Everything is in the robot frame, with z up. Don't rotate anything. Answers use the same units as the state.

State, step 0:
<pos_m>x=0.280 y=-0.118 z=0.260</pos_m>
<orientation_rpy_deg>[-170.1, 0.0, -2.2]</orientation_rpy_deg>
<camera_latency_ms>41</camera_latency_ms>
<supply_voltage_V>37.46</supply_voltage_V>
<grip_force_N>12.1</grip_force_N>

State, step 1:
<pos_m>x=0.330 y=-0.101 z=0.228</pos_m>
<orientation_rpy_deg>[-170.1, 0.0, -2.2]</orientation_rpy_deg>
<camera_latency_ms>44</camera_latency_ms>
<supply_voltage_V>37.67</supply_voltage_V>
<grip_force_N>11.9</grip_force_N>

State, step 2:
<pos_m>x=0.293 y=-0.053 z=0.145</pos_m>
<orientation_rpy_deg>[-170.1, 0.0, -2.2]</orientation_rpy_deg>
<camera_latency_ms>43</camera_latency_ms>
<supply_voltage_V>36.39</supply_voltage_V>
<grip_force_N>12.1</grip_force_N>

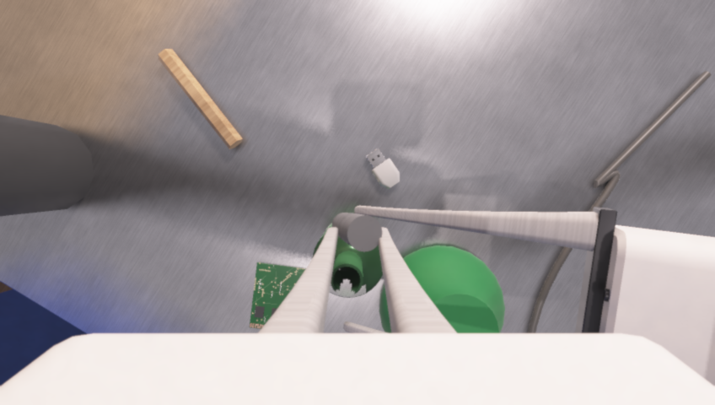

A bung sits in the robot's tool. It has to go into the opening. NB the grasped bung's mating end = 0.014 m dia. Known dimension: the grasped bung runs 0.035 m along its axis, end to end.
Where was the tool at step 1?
x=0.330 y=-0.101 z=0.228

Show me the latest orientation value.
[-170.1, 0.0, -2.2]

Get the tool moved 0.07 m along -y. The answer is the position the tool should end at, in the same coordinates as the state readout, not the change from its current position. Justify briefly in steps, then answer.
Now at x=0.293 y=-0.053 z=0.145
Move by x=0.000 y=-0.070 z=0.000
x: 0.293 + 0.000 = 0.293
y: -0.053 - 0.070 = -0.123
z: 0.145 + 0.000 = 0.145
Answer: x=0.293 y=-0.123 z=0.145
